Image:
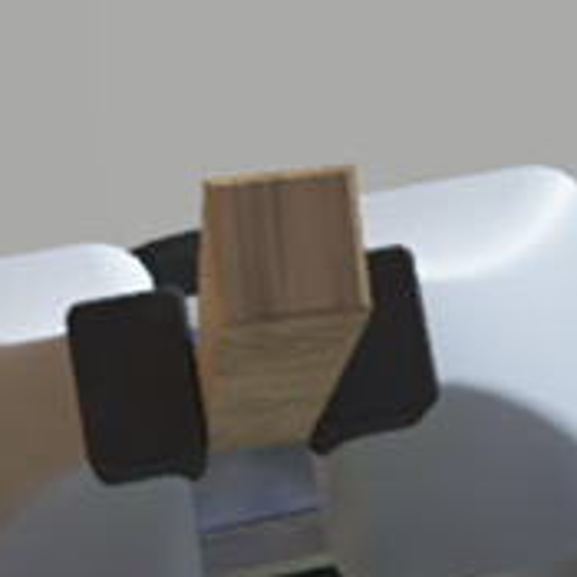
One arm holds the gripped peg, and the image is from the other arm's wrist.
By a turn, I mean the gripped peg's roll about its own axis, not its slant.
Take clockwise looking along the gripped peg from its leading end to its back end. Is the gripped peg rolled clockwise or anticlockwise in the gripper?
clockwise

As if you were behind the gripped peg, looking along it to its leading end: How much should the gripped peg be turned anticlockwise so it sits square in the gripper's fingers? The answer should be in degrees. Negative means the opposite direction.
-4
